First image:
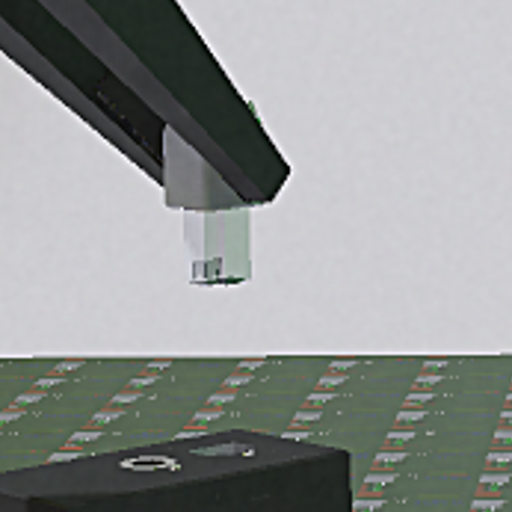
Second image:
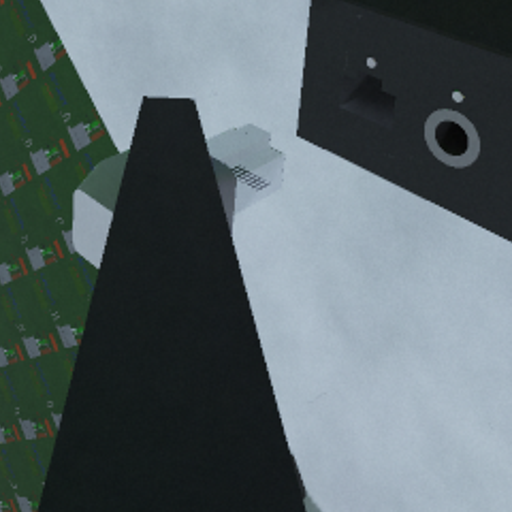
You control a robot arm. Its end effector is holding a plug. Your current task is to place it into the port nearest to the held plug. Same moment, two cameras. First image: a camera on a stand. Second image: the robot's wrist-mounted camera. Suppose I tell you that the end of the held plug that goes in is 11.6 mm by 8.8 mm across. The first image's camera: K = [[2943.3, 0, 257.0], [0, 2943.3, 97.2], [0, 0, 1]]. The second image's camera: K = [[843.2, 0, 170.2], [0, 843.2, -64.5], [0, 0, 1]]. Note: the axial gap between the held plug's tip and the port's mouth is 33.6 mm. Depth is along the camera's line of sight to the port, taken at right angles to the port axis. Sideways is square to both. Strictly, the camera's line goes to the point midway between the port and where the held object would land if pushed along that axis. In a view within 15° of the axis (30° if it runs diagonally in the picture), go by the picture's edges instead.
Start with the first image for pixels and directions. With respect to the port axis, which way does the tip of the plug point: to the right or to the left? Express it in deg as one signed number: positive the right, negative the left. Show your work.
Tip at (218, 281)
20 mm back along its center line: (215, 180)
If it were straight, that would be at (214, 180)
The difference has a component of 0.4 px to the right
At about 5.07 px/mm, that's 0.4 / 5.07 = 0.1 mm
Its tail end leans asin(0.1 / 20) = 0° that way
=> 0

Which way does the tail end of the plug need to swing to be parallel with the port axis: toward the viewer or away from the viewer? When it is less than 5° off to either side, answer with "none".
none

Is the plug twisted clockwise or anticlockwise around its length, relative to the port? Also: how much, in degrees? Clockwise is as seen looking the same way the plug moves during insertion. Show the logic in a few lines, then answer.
Across its tip, its midline runs from (195, 284) to (240, 278)
Matched to the port, that would run from (195, 284) to (240, 278)
So it's rolled about 0°
=> 0°

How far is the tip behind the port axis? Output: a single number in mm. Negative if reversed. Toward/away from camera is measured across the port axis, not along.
0.1
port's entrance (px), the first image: (222, 449)
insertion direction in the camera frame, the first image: [0.03, 1.00, 0.07]
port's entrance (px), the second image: (366, 101)
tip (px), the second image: (258, 156)
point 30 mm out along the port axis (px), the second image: (272, 150)
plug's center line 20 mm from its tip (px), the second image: (176, 198)
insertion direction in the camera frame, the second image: [0.72, -0.16, 0.68]
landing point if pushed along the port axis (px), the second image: (365, 101)
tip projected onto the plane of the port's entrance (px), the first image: (223, 449)
